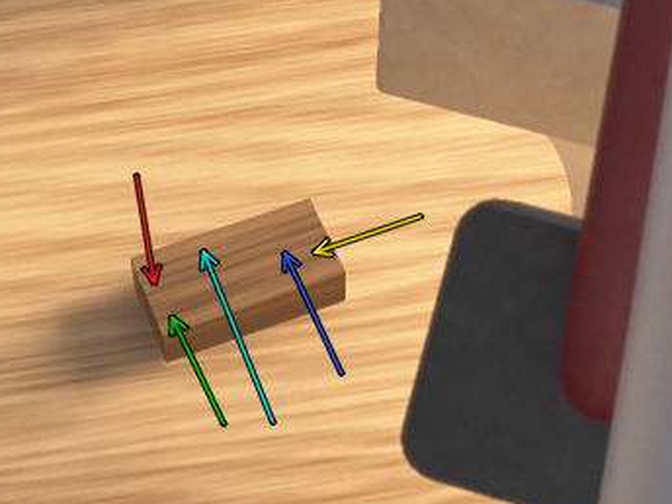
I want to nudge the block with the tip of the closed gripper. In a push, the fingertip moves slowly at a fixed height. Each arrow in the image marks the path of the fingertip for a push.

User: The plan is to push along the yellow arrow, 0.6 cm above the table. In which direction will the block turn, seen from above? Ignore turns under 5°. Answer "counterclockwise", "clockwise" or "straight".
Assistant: straight
